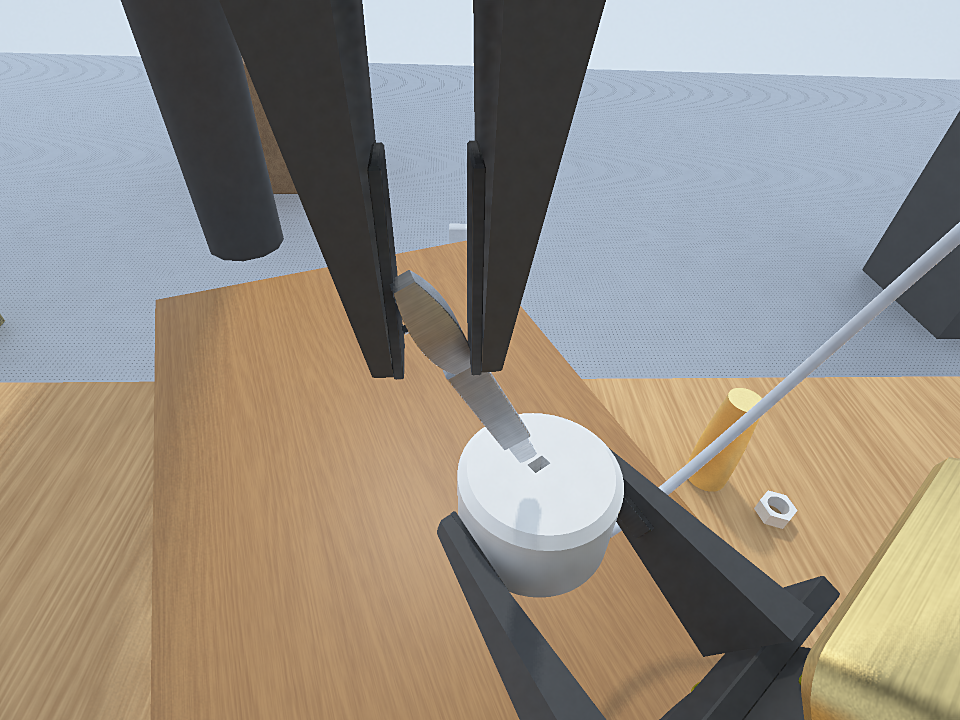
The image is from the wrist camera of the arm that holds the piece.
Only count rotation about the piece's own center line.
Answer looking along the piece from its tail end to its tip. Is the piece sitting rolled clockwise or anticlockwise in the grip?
Anticlockwise
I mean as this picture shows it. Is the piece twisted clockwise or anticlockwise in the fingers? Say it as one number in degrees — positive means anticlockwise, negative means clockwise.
17
